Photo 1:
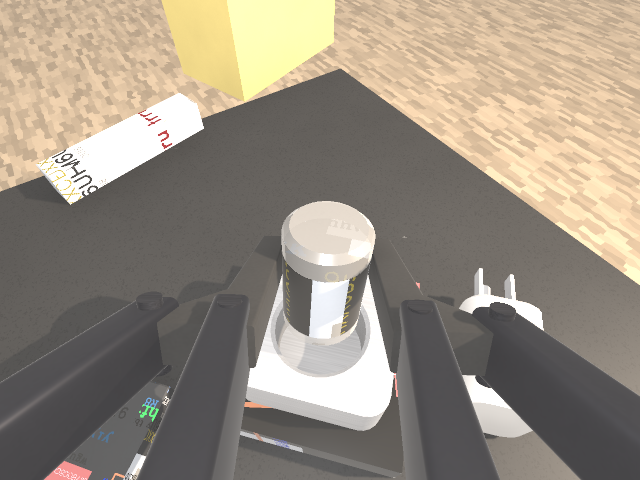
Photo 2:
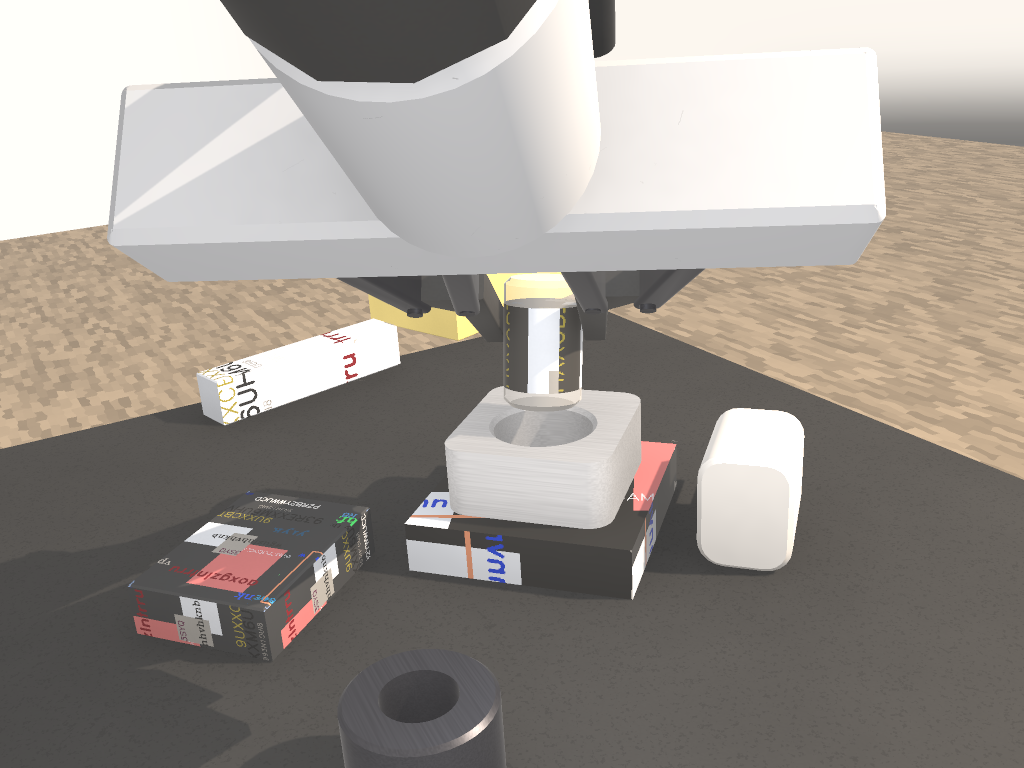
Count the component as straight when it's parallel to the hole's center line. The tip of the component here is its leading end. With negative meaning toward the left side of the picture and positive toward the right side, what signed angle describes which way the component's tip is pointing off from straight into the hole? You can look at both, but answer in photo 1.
-3°
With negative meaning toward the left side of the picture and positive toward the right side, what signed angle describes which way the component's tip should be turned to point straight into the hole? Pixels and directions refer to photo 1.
+3°
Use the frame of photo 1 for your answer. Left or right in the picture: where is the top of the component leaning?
Right
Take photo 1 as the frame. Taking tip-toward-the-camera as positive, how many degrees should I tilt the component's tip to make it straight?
-9 degrees
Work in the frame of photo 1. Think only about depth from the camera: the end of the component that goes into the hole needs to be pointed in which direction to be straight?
Away from the camera
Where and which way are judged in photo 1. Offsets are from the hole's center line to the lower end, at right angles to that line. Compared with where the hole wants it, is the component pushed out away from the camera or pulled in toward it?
Pushed out
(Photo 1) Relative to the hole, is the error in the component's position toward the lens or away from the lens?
Away from the lens
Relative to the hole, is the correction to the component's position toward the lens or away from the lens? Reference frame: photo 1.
Toward the lens
